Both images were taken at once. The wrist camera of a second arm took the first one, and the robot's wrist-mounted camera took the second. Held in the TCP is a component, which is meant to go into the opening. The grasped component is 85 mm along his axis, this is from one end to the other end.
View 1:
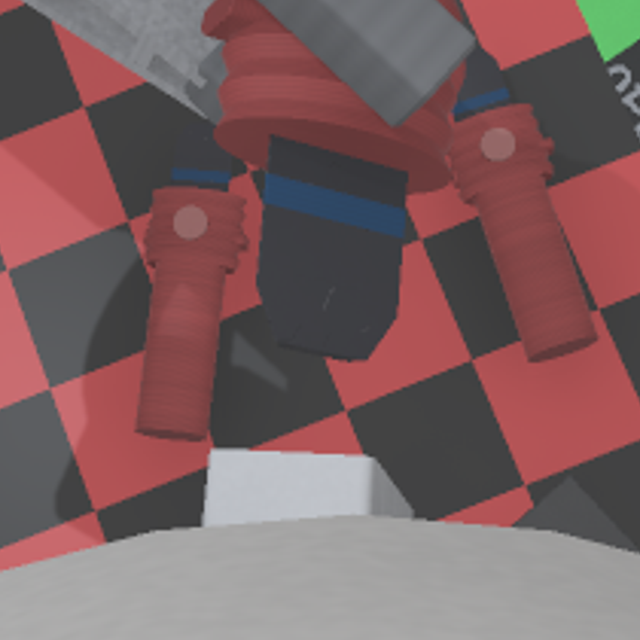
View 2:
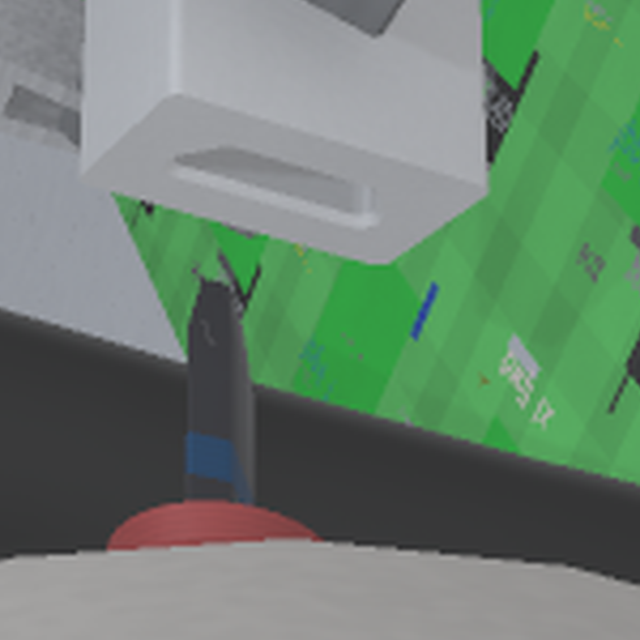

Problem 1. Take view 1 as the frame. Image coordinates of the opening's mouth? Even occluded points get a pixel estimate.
[318, 482]

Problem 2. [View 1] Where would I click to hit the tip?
[317, 353]

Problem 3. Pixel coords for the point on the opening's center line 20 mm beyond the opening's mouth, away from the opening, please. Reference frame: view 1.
[334, 289]

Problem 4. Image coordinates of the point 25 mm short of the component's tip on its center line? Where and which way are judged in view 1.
[338, 114]

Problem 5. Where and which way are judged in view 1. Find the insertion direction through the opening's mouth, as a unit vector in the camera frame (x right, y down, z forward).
[-0.09, 0.97, -0.23]

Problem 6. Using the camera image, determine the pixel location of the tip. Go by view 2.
[224, 307]

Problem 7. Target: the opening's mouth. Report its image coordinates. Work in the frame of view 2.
[284, 185]

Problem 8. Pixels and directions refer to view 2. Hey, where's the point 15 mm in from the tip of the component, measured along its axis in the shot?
[223, 496]

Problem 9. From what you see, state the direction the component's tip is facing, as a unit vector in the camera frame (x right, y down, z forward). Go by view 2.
[0.01, -0.91, 0.41]

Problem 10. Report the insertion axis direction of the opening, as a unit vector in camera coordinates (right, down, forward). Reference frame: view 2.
[0.02, -0.91, 0.41]

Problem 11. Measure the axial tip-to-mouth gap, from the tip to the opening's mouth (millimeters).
12 mm

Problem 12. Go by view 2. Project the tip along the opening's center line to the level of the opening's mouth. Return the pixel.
[225, 167]

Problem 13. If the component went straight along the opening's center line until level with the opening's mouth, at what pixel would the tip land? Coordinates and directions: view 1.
[307, 471]

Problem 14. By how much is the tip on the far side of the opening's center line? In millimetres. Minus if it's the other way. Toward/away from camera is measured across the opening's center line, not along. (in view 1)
-5

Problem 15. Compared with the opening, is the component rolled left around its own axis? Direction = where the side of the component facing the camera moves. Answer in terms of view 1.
Yes
